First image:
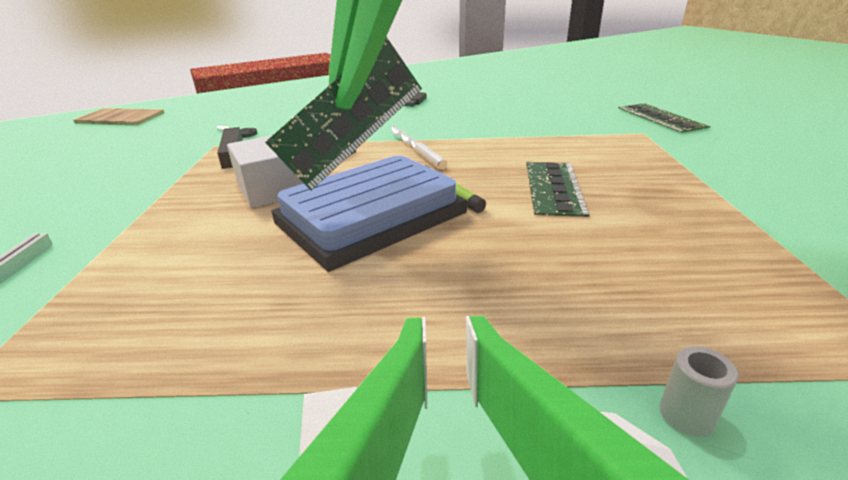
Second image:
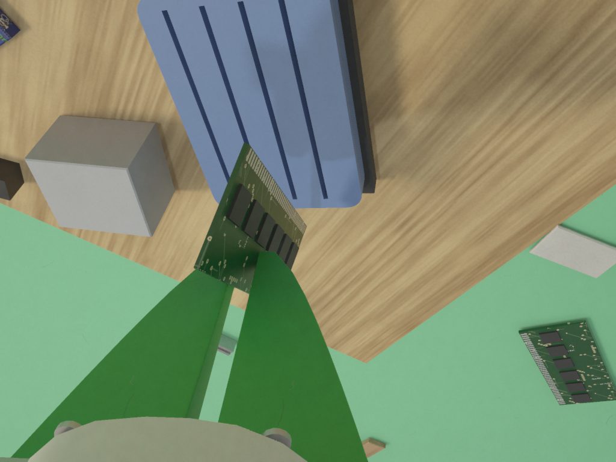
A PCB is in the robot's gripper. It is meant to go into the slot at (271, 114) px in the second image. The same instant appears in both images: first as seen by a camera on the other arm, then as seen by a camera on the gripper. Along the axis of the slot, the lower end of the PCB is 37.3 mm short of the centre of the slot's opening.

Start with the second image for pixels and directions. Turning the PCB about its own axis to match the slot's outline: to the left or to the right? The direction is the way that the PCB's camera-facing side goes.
left

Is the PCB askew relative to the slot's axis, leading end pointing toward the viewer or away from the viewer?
toward

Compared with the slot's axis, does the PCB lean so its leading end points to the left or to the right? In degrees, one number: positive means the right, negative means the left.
2

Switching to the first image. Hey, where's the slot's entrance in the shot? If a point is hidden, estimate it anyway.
(371, 189)

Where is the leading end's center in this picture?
(367, 138)

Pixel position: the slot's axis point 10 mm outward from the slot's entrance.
(370, 174)

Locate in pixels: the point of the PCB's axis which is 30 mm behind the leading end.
(332, 95)

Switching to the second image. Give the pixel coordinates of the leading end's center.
(282, 193)

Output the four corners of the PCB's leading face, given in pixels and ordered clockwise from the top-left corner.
(246, 145), (251, 146), (306, 224), (302, 223)

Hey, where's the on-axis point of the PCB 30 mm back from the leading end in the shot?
(250, 278)

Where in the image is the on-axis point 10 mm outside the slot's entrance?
(265, 130)

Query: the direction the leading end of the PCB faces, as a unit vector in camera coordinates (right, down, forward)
[0.34, -0.92, 0.17]

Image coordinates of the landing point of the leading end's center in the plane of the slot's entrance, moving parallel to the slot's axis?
(303, 126)

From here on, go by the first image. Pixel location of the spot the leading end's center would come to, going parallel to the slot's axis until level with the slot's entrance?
(373, 198)
